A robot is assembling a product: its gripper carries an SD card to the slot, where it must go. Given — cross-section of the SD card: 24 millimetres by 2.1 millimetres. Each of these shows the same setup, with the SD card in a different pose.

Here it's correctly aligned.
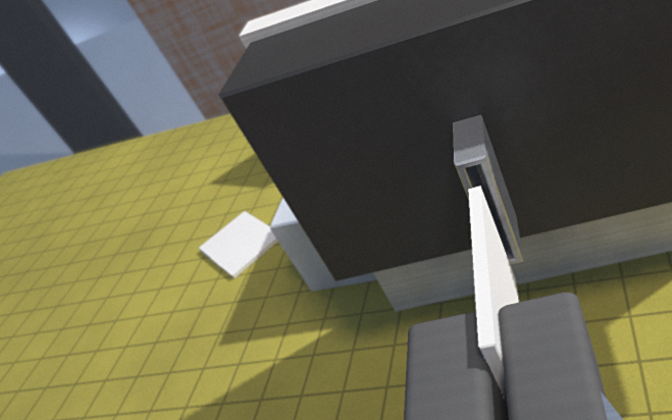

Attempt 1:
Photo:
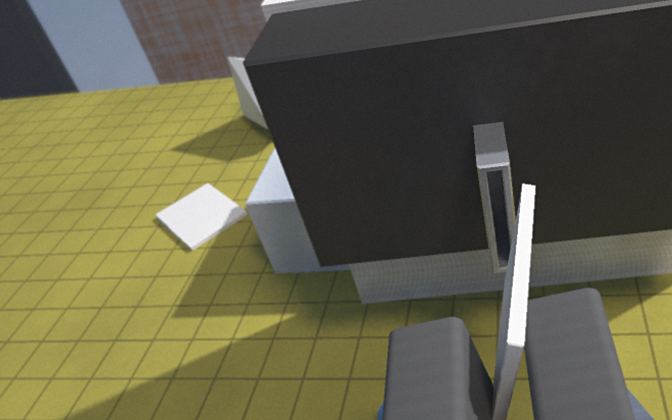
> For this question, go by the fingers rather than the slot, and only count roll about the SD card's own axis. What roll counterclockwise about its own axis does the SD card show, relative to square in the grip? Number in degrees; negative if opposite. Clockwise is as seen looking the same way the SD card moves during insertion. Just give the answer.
-22

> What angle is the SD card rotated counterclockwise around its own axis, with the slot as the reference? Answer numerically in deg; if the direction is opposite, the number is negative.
-12
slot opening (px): (500, 222)

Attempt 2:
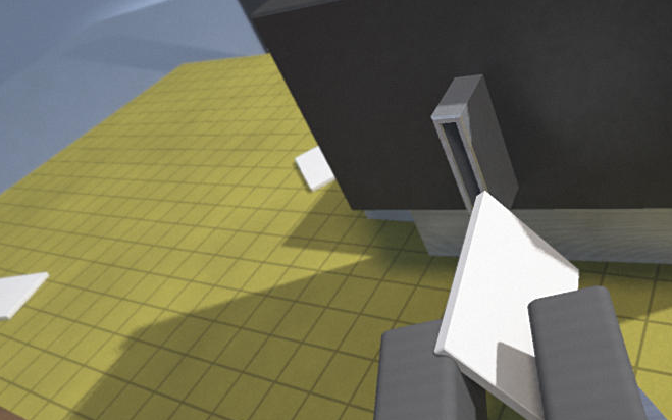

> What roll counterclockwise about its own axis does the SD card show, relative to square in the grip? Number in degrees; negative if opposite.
+30

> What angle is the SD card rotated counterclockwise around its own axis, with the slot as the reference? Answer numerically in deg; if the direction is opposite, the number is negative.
+30
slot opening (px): (467, 178)

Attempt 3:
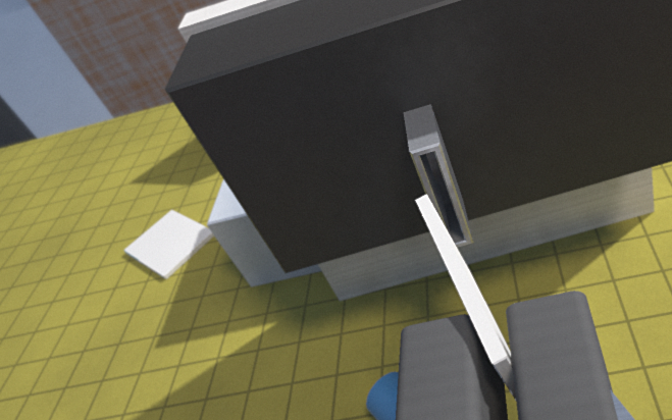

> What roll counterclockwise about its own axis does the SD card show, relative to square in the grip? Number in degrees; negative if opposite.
+1

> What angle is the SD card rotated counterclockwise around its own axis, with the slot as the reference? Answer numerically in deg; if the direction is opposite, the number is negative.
+6
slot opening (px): (444, 201)

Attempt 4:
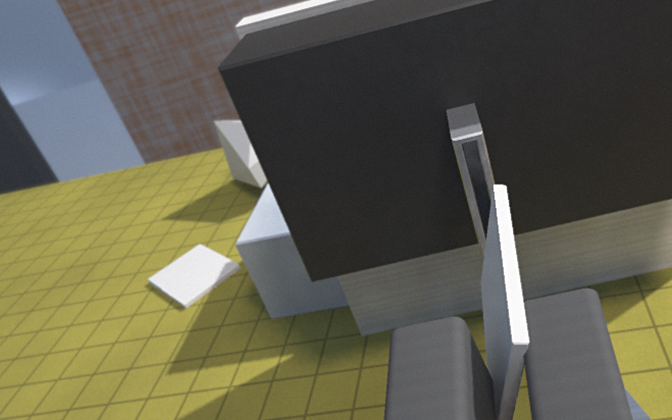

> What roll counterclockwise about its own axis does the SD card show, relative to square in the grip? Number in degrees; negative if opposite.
-21

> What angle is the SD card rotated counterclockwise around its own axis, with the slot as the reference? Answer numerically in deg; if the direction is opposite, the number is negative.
-16
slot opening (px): (482, 198)

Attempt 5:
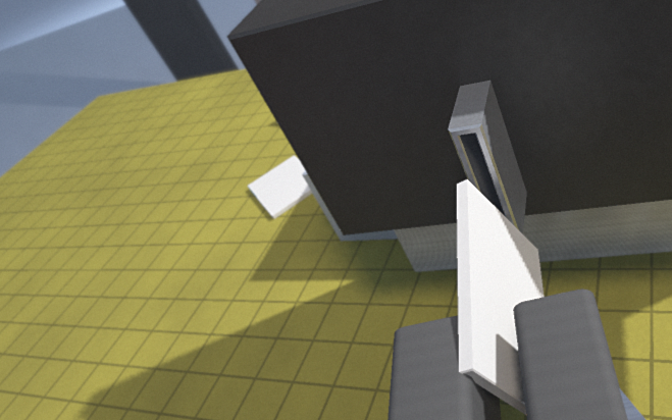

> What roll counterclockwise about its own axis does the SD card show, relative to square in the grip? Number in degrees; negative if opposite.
+17

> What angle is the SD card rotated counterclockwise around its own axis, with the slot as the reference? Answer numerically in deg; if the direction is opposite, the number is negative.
+16
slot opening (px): (487, 189)

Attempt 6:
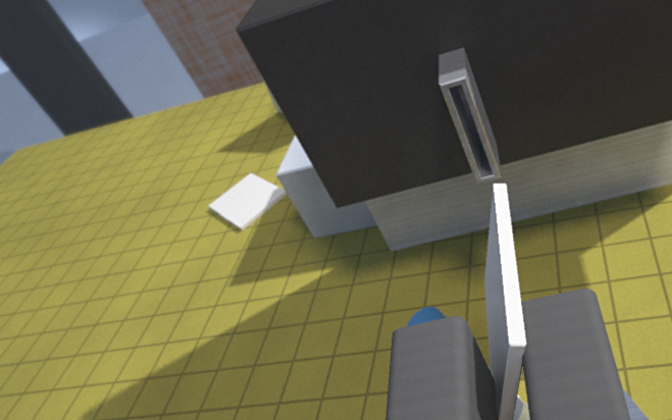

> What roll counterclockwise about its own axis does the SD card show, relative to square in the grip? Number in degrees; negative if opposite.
-19

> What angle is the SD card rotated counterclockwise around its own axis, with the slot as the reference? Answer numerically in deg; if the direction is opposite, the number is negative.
-19
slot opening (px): (472, 134)

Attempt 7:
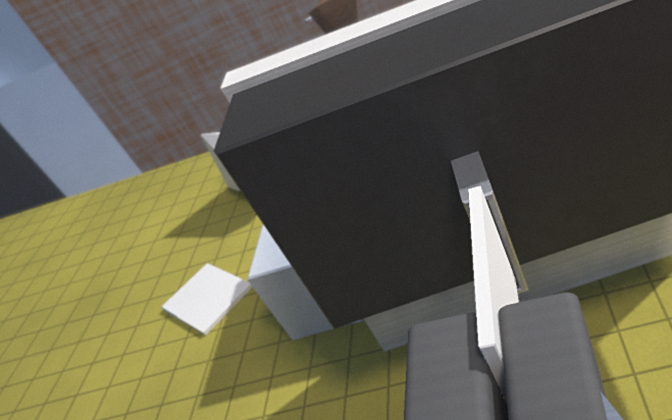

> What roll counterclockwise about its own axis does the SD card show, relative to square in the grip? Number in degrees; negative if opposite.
0

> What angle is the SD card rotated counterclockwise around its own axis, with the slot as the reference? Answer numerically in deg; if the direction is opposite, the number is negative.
0
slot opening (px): (498, 249)
